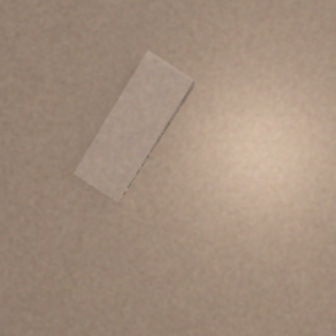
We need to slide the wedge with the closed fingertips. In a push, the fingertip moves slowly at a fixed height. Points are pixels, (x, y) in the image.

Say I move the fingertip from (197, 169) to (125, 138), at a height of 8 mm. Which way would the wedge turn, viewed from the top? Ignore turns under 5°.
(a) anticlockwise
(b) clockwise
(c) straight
b
